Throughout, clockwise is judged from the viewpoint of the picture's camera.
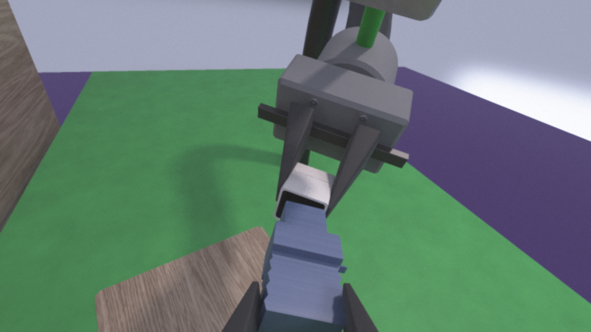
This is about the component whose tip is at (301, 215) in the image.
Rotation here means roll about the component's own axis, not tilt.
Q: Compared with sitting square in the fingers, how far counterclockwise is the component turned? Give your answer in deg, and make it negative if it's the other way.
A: -16
